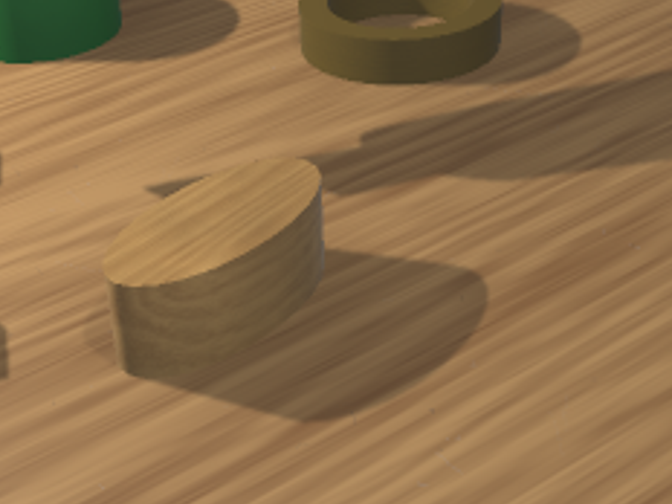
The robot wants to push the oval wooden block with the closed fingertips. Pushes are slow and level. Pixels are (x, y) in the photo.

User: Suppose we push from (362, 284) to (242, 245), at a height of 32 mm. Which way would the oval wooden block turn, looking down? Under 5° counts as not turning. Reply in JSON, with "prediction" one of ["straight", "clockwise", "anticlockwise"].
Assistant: {"prediction": "straight"}
